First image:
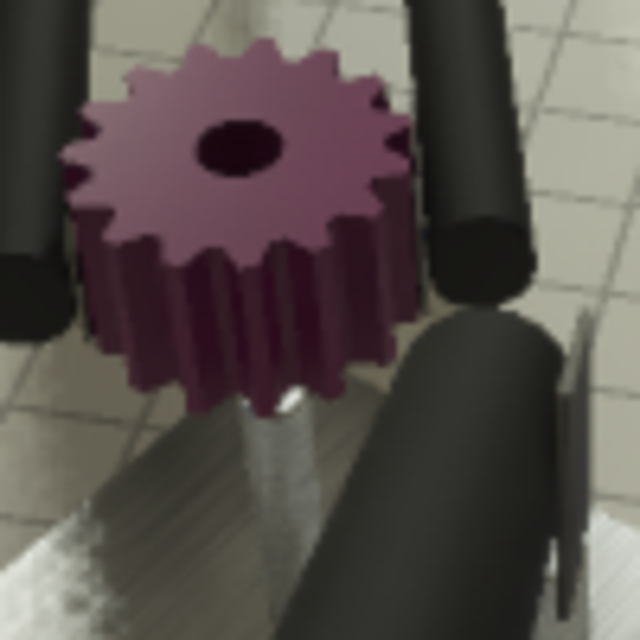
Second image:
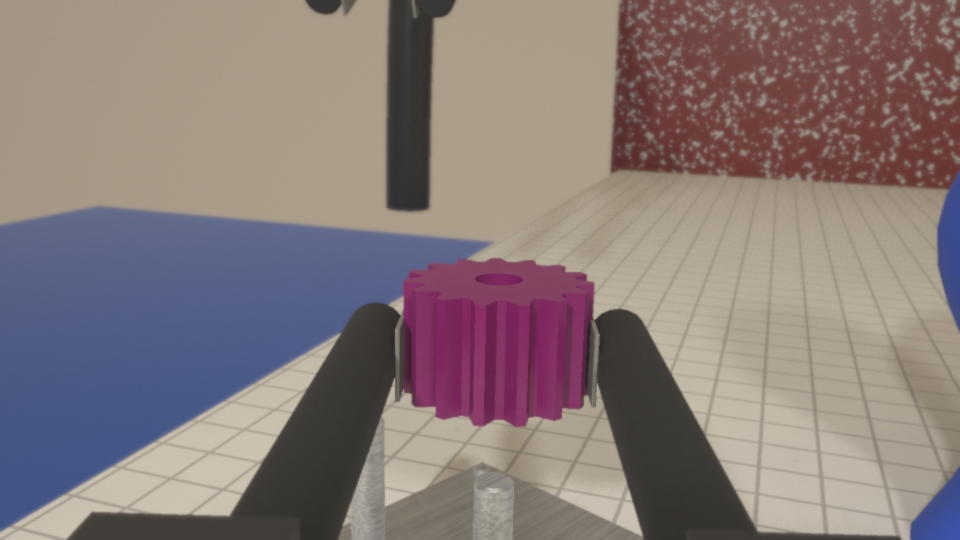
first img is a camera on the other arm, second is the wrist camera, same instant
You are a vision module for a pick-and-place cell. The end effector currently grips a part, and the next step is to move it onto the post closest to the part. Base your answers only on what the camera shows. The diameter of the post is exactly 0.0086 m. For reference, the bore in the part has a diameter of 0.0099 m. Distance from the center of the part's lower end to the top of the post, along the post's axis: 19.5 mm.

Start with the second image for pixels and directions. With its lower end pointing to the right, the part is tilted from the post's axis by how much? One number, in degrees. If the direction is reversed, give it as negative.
0.0

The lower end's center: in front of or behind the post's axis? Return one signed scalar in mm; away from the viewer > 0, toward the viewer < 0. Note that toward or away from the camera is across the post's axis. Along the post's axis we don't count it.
2.9

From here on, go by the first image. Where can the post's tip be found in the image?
[272, 391]

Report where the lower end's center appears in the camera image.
[258, 296]

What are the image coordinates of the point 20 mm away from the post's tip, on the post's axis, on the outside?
[257, 277]

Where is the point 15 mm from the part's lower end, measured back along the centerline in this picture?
[246, 204]

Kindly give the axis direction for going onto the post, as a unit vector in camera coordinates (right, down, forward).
[-0.03, 0.74, 0.67]

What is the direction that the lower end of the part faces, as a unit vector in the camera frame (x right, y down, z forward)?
[-0.03, 0.74, 0.67]

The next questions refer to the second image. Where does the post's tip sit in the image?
[494, 480]

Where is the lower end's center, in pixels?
[496, 388]

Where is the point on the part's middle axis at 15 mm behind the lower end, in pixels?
[497, 320]

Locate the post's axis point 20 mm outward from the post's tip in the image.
[496, 391]

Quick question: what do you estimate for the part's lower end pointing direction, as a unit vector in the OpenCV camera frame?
[-0.02, 0.97, 0.22]

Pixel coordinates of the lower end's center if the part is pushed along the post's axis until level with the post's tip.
[494, 473]

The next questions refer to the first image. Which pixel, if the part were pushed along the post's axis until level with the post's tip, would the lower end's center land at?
[273, 408]

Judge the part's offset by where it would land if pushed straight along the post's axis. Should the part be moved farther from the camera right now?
Yes

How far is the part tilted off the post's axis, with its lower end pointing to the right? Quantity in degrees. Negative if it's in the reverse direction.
0.0
